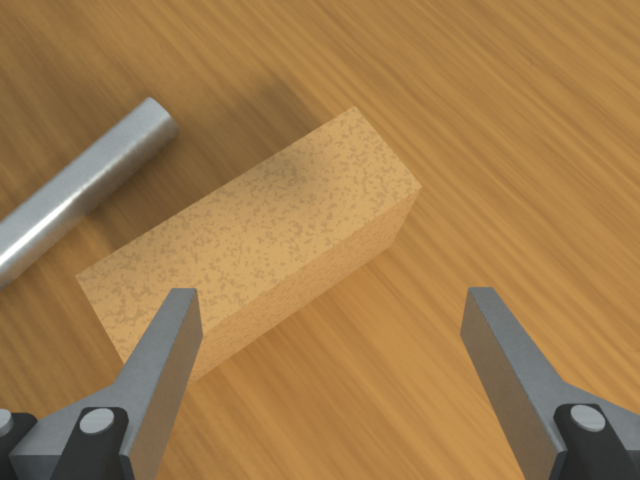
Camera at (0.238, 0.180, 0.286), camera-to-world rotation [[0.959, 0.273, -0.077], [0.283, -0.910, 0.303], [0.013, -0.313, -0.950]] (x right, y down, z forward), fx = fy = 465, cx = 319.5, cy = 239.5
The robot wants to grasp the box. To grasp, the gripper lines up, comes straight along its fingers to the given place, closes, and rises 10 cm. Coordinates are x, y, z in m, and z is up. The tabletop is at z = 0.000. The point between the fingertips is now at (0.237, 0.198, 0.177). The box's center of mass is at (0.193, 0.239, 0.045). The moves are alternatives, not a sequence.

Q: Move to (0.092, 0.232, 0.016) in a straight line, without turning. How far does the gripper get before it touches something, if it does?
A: About 0.111 m

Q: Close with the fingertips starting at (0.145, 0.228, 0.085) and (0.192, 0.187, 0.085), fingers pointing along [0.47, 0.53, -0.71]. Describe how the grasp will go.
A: It's held firmly, and lifts cleanly.

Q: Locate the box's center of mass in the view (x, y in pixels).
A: (265, 257)

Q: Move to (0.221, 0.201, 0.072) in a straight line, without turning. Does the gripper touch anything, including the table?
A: Yes.

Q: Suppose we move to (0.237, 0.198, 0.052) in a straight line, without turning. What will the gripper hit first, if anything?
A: Nothing

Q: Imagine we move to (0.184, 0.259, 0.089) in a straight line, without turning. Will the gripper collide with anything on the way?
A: Yes.
